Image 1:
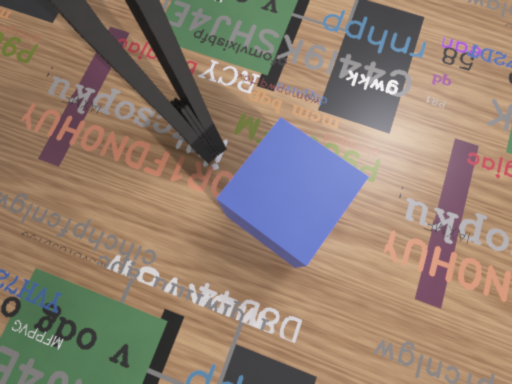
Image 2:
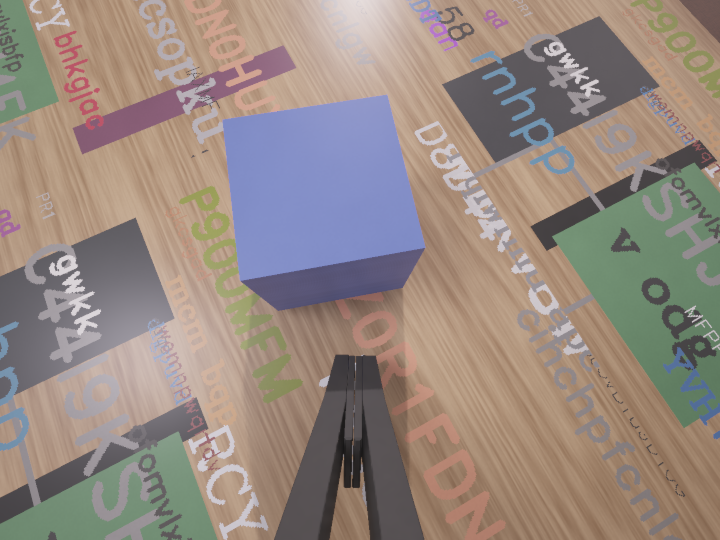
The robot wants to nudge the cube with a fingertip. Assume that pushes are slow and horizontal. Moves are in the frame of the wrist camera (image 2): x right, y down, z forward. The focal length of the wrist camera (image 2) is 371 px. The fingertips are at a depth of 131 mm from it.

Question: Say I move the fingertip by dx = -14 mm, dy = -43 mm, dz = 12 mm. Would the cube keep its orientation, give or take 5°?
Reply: No.

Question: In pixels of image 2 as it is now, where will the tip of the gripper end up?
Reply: (319, 255)

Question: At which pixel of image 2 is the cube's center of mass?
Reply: (325, 216)

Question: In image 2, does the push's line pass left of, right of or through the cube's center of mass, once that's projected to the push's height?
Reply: Left of it

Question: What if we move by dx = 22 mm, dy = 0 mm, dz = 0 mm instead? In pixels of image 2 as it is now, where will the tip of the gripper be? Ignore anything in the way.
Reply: (417, 377)
